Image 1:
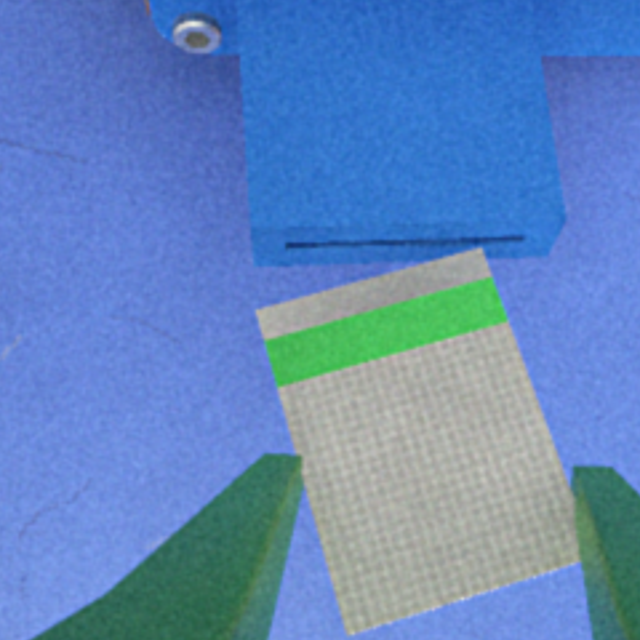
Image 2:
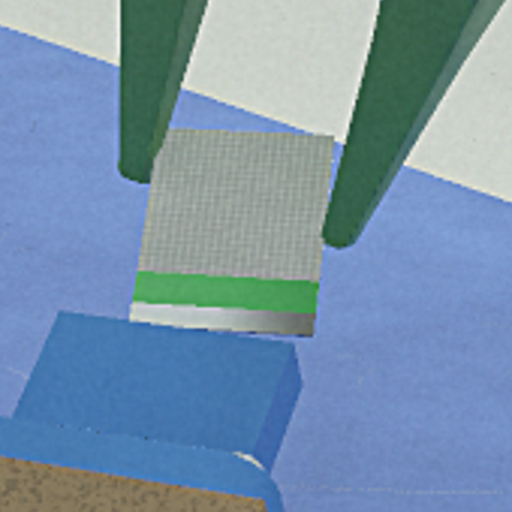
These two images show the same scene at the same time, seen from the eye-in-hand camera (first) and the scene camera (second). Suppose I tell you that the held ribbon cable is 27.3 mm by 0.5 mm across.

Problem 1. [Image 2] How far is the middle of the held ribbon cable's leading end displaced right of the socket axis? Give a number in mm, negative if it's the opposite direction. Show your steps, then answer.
Leading end at (220, 330), socket at (179, 347)
Gap along the axis ≈ 4.3 mm
Pushed straight in, it lands at (211, 352)
Its miss has a component of 31.7 px right
Scale that way ≈ 6.84 px/mm
Offset = 31.7 / 6.84 = 4.6 mm
Final answer: 4.6
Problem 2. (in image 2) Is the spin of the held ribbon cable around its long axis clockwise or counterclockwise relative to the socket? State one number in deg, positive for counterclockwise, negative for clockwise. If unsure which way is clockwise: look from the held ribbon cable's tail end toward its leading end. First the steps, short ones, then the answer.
Across its leading end, its midline runs from (133, 325) to (309, 336)
Matched to the socket, that would run from (134, 332) to (308, 329)
So it's rolled about 8° counterclockwise
Final answer: 8
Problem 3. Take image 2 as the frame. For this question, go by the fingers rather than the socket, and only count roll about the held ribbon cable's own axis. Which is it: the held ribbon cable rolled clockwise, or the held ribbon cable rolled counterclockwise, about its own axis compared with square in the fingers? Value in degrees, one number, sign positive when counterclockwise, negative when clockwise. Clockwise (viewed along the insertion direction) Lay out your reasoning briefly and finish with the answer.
Across its leading end, its midline runs from (133, 325) to (309, 336)
Square in the fingers, that would run from (133, 326) to (309, 335)
So it's rolled about 1° counterclockwise
Final answer: 1
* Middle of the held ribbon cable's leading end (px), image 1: (370, 279)
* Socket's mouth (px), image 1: (408, 243)
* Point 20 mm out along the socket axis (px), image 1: (426, 403)
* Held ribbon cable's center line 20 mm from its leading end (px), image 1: (420, 434)
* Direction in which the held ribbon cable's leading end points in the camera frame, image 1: [-0.30, -0.90, 0.31]
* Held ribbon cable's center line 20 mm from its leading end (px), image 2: (234, 224)
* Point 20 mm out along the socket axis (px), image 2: (220, 248)
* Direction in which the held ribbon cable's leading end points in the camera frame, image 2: [-0.18, 0.79, -0.58]
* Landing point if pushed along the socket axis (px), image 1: (366, 245)
